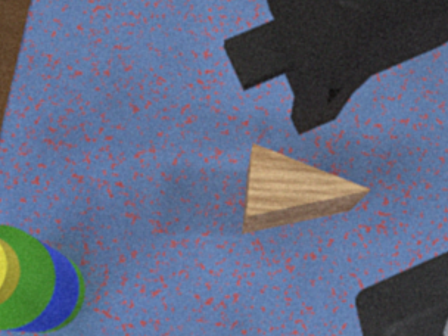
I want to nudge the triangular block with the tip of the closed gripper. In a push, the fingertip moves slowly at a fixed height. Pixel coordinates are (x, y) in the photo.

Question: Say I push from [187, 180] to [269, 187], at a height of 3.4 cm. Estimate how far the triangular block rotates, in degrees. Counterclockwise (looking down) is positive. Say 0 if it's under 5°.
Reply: 0

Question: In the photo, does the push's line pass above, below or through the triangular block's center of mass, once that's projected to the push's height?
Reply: Through it

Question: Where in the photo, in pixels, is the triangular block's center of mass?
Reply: [284, 194]

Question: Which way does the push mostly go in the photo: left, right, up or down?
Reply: right
